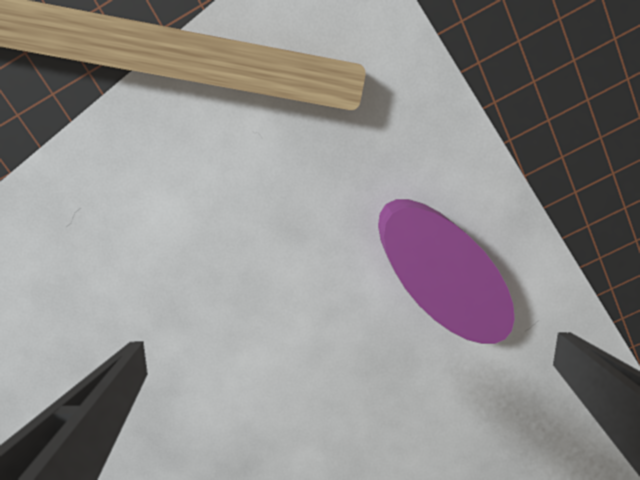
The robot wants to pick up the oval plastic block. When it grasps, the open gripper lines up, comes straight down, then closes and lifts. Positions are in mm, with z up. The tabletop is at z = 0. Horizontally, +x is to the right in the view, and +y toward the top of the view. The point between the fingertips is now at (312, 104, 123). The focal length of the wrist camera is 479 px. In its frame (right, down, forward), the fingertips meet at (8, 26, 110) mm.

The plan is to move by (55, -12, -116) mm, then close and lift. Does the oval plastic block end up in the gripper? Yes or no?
Yes

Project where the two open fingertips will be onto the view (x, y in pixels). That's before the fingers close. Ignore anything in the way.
(346, 247) and (544, 244)
